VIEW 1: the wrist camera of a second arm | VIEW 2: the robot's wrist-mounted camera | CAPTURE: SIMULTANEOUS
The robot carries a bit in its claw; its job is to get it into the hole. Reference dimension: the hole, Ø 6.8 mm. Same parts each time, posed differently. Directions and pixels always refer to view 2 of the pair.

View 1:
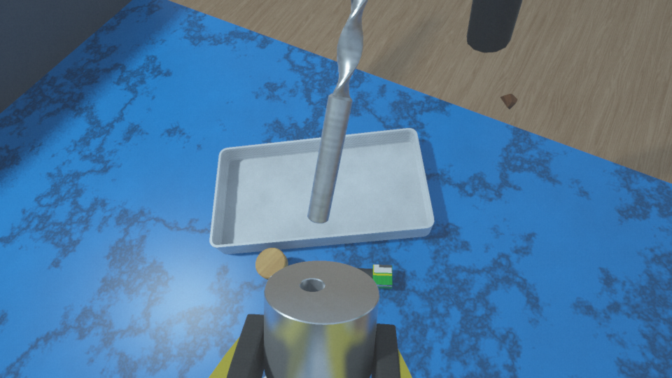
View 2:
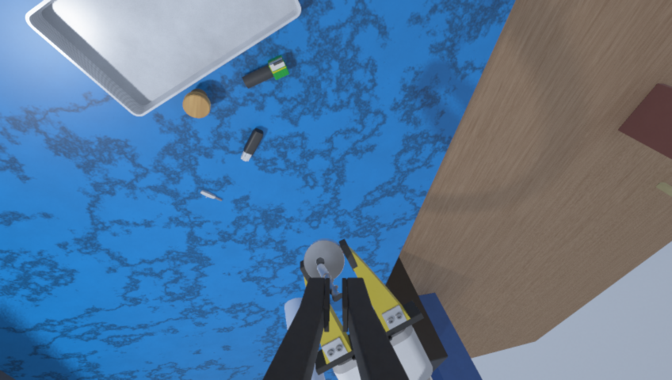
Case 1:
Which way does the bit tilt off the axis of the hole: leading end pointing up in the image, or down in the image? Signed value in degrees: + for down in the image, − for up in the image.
-2
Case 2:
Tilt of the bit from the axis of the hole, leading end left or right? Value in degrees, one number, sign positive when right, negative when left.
-10
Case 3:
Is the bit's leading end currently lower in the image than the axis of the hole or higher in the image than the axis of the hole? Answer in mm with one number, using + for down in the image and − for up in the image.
1
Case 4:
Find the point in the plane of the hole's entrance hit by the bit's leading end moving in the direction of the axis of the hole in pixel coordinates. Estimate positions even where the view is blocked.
(322, 263)

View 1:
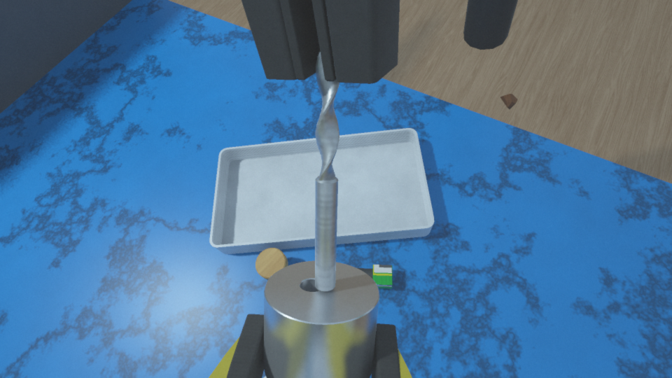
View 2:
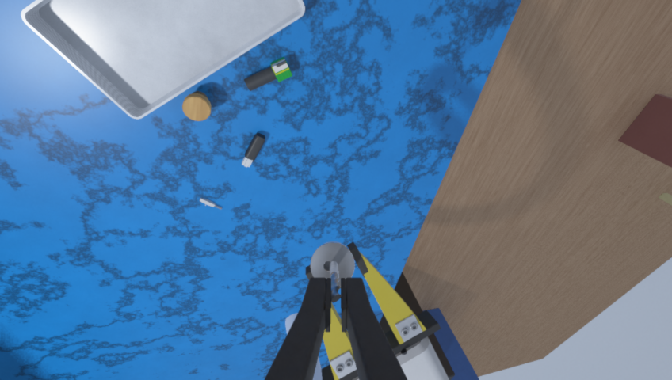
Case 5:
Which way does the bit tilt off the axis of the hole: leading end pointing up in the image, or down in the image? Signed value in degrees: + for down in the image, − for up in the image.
-6
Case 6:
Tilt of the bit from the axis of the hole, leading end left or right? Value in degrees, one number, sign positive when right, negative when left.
-1
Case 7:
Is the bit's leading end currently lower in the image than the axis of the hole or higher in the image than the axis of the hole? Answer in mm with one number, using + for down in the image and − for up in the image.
-1
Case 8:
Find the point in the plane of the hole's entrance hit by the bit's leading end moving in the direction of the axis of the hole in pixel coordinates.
(333, 264)

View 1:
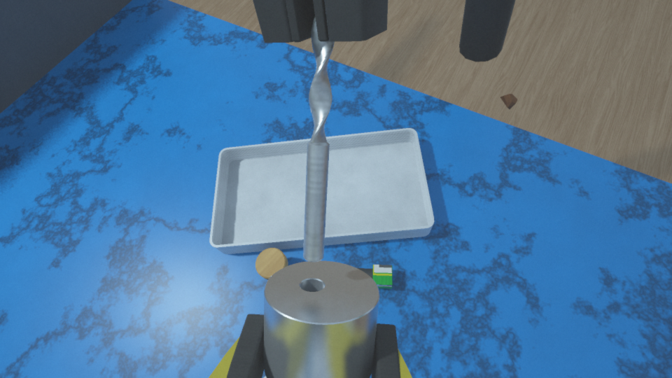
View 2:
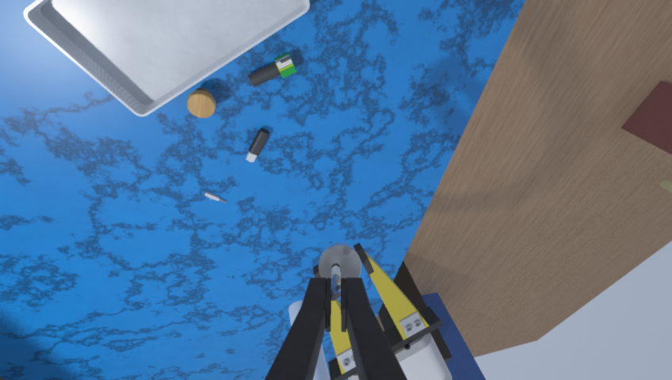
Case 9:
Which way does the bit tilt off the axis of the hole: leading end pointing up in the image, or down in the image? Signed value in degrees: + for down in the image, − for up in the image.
0
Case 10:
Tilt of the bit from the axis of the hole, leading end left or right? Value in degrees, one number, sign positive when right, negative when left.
0
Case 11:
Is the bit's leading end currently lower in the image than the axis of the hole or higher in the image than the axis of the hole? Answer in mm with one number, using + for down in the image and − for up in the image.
0
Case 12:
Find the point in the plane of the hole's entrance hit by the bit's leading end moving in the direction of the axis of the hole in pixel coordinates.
(335, 267)

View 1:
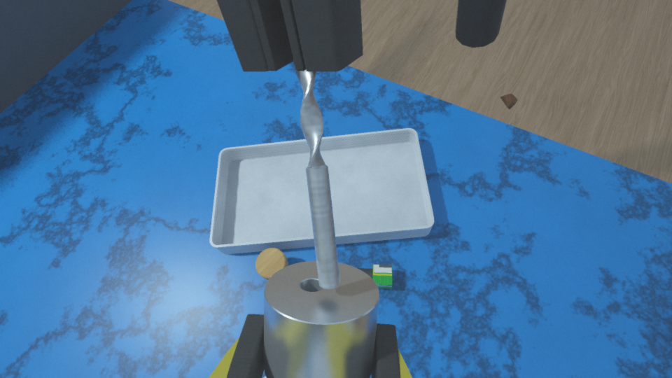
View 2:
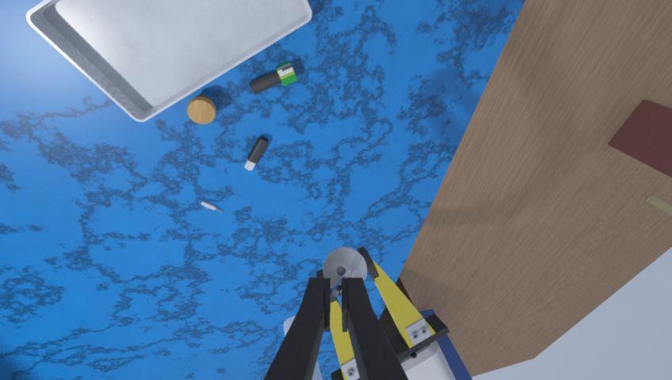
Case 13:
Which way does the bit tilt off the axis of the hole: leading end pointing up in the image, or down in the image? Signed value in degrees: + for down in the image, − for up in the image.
0
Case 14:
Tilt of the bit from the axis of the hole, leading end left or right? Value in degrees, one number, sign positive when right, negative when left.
10
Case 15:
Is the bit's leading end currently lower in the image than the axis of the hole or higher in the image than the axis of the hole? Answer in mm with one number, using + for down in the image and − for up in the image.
2
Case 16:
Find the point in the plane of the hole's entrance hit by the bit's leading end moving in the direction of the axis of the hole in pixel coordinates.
(350, 273)
